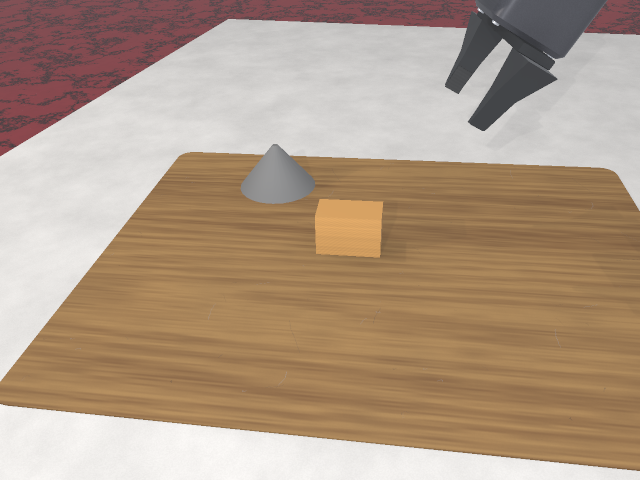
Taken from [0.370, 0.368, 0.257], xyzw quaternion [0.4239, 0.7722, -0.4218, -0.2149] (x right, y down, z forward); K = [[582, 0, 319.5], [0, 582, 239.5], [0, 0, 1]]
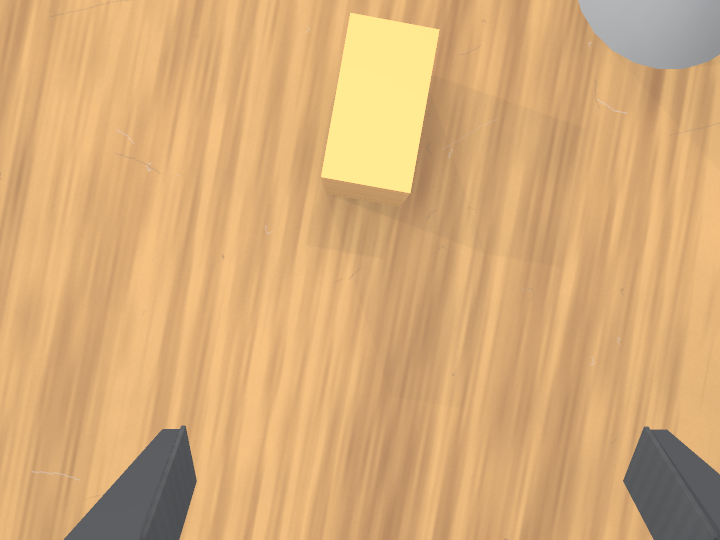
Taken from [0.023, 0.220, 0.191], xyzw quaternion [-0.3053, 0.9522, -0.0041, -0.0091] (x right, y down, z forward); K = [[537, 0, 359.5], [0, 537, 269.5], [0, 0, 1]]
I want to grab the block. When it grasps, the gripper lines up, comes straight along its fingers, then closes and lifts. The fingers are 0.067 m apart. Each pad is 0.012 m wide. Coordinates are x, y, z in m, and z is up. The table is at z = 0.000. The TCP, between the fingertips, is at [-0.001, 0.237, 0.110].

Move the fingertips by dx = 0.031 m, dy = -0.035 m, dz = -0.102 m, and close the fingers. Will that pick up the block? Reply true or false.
false

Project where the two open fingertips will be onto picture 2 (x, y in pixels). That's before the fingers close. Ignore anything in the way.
[265, 215] and [461, 217]

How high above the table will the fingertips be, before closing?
0.008 m

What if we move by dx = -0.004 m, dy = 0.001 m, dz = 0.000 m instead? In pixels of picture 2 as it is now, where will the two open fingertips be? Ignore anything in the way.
[209, 474] and [650, 474]

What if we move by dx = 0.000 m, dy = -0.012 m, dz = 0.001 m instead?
[238, 387] and [682, 389]

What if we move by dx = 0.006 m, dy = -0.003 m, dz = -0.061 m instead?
[246, 351] and [498, 352]

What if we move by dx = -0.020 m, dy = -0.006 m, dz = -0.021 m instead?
[326, 452] and [673, 452]
